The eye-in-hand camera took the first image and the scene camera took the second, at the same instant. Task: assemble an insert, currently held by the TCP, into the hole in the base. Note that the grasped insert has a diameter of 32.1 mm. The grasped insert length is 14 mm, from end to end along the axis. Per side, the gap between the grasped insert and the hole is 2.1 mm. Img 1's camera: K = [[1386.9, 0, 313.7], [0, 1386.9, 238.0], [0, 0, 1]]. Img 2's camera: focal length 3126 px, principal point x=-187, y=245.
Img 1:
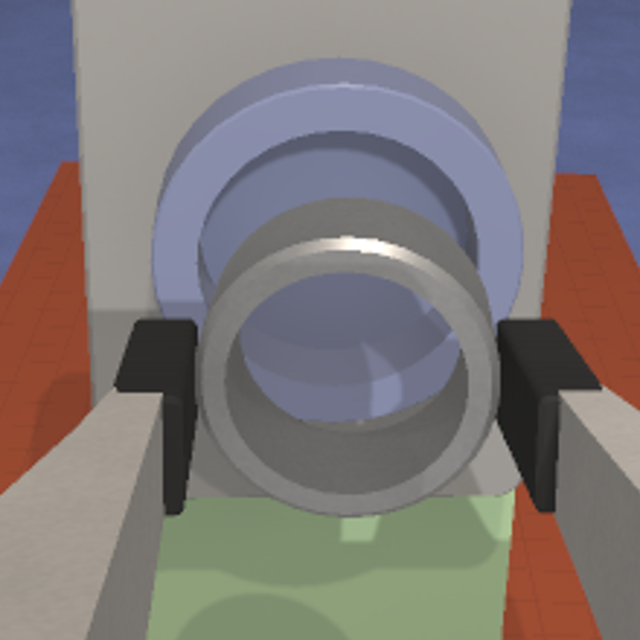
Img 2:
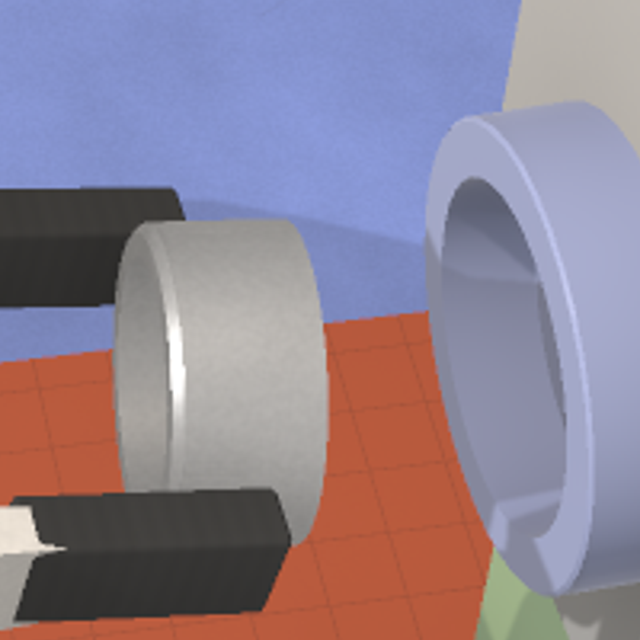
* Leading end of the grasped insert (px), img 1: x=350, y=331
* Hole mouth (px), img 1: x=338, y=263
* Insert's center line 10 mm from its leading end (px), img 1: x=347, y=368
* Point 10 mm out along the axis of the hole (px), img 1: x=343, y=298
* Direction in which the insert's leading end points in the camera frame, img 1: [0.05, -0.33, 0.94]
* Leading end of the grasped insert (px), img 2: x=286, y=381
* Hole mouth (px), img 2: x=500, y=357
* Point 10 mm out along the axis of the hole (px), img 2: x=403, y=373
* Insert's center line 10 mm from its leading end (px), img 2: x=186, y=384
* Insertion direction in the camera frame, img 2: [0.98, -0.16, 0.09]
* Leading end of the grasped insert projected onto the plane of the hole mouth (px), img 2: x=503, y=345
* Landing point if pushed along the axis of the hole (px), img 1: x=339, y=250

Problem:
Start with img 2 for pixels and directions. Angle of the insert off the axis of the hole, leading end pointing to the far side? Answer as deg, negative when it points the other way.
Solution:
1

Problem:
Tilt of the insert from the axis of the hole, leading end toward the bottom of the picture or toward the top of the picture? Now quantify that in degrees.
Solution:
Down, 7°

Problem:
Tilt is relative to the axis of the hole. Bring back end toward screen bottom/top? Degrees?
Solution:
Toward screen bottom, 7°

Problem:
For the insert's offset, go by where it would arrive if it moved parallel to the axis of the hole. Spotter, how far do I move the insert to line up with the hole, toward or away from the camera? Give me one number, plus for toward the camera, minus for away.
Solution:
-1.5 mm

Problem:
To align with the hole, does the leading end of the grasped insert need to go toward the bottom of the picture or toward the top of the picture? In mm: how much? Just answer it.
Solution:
Down, 1.1 mm

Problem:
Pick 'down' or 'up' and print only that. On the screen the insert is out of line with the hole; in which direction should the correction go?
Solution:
down

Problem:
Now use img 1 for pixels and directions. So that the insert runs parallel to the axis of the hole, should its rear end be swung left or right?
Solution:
Right
